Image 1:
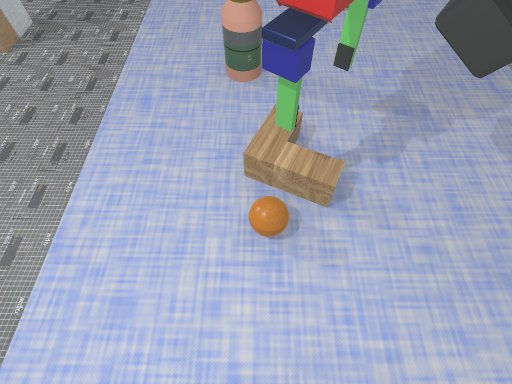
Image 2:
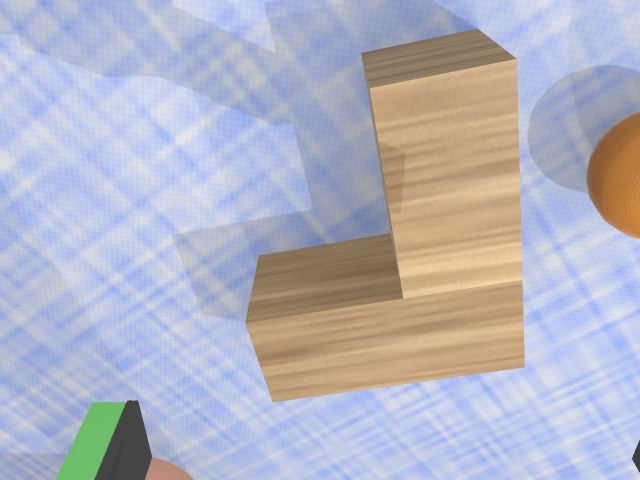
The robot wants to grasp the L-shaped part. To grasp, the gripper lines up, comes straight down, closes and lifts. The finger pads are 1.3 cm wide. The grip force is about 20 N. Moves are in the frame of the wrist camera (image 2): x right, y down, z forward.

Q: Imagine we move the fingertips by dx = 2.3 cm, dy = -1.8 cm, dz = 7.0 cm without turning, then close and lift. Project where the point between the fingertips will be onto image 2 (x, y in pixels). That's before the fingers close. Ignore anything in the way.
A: (440, 282)

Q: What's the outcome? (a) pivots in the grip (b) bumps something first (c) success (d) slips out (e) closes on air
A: b

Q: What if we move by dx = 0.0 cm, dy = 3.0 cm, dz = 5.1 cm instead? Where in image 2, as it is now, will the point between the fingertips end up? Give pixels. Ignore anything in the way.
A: (365, 478)

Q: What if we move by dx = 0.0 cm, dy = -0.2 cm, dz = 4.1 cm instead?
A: (369, 358)

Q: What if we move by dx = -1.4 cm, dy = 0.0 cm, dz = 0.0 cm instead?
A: (301, 431)

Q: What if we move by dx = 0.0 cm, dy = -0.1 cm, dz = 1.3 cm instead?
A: (381, 399)

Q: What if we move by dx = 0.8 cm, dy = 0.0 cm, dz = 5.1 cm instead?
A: (398, 359)

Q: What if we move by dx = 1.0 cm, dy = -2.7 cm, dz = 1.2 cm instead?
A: (439, 256)
